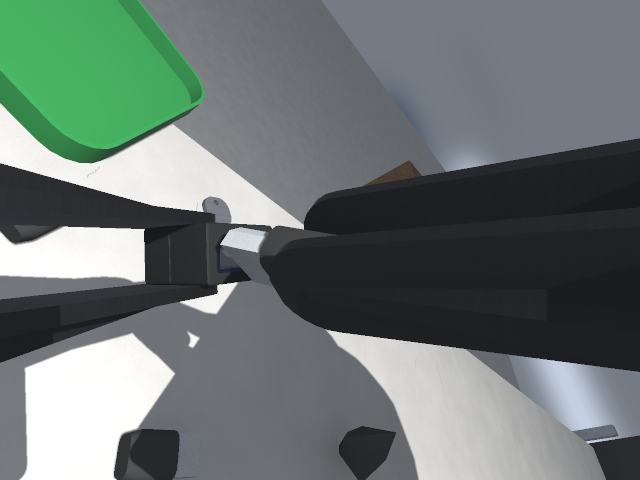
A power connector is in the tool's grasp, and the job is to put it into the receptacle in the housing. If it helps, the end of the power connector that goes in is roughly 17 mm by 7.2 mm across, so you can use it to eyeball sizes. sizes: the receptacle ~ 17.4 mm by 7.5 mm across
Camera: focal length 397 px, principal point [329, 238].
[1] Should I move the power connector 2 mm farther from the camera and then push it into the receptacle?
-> No. Swing the power connector's rear end 11° up in the image, pivoting on its tip. Turn it 37° counterclockwise, as seen from its rear end. Then make that move, and slide it straight in.
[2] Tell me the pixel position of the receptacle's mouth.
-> [244, 252]
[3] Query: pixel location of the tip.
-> [244, 252]
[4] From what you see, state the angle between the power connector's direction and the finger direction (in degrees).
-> 11
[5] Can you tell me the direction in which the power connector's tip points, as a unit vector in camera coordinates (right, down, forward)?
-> [-0.86, -0.15, 0.49]
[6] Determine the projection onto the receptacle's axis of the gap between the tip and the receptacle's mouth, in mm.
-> 2
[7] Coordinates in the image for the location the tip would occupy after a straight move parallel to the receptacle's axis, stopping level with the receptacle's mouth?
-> [237, 252]
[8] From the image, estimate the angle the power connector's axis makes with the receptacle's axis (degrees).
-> 11
